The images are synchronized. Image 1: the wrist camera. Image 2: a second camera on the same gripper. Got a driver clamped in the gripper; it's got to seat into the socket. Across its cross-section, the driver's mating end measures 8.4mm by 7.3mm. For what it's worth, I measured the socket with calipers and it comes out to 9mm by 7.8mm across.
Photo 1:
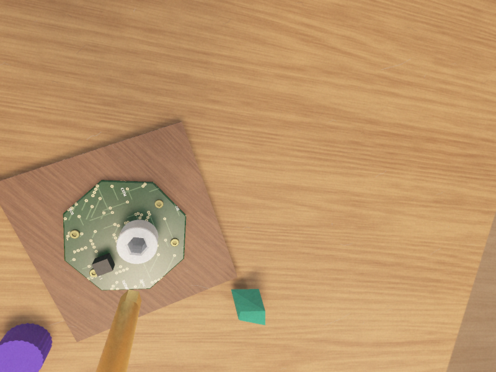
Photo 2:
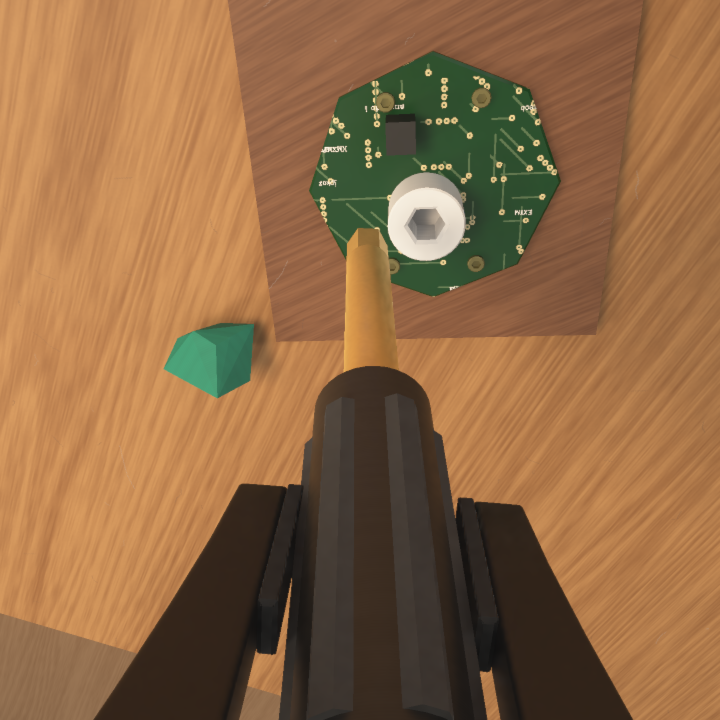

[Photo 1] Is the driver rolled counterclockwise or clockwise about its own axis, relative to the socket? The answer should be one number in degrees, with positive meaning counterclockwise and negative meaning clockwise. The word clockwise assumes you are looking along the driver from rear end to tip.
-6
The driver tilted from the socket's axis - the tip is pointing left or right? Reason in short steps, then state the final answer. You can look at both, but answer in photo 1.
Tip at [131, 297]
30 mm back along its center line: [119, 343]
If it were straight, that would be at [121, 347]
The difference has a component of 3.1 px left
At about 3.18 px/mm, that's 3.1 / 3.18 = 1.0 mm
Its rear end leans asin(1.0 / 30) = 2° that way, so its tip points right
=> right
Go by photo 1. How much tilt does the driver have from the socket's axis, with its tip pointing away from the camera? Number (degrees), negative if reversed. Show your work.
If it were straight, the driver would be seen about 31° from end-on
It's seen about 28° from end-on
Its rear end leans 31 - 28 = 3° toward the camera, so its tip points away from the camera
=> 3
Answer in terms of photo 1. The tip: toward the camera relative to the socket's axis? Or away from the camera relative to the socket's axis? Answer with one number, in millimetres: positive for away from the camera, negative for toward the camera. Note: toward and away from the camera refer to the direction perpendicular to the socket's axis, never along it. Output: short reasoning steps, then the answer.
Photo 1: tip at [131, 297], socket at [137, 246]
Photo 2: tip at [367, 243], socket at [426, 225]
Let g be the gap along the axis, d the offset away from photo 1's camera, and s the offset to the right in photo 1
s ≈ 2.4 mm
In photo 1 it looks 21.1 mm out along the axis: 0.39 g + 0.92 d - 0.02 s = 21.1
In photo 2 it looks 2.7 mm out along the axis: 0.38 g - 0.54 d + 0.75 s = 2.7
Solving: g = 21.9 mm, d = 13.7 mm
=> 13.7
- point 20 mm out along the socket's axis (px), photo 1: [132, 265]
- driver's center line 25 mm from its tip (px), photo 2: [369, 300]
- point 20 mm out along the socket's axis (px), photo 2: [428, 262]
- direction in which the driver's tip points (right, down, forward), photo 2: [0.00, -0.54, 0.84]
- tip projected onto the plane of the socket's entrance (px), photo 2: [371, 206]
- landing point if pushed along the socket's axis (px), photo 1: [136, 273]
